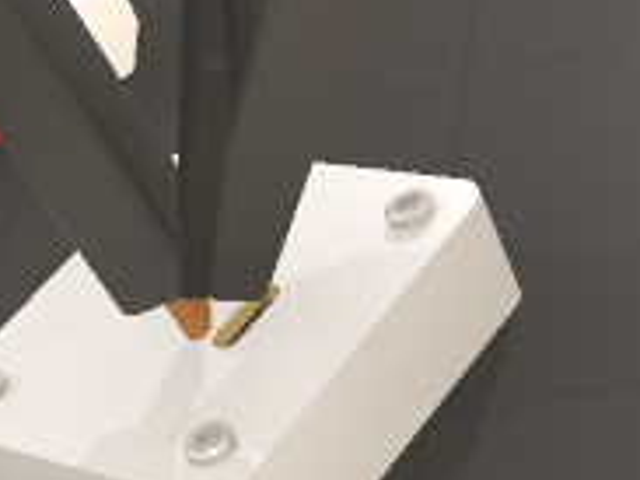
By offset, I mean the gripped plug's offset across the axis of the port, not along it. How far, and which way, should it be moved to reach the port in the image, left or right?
3.6 mm right
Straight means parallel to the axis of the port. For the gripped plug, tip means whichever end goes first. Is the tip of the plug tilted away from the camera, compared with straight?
Yes
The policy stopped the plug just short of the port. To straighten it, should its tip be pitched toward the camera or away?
Its tip should be pitched toward the camera.
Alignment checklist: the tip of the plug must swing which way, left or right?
left
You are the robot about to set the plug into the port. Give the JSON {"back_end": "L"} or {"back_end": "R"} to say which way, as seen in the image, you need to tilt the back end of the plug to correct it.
{"back_end": "R"}
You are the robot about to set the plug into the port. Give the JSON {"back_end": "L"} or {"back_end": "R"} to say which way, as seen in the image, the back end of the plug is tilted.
{"back_end": "L"}
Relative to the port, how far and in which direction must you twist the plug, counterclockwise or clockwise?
Twist it 39° clockwise.
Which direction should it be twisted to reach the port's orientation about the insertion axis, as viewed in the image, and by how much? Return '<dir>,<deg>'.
clockwise,39
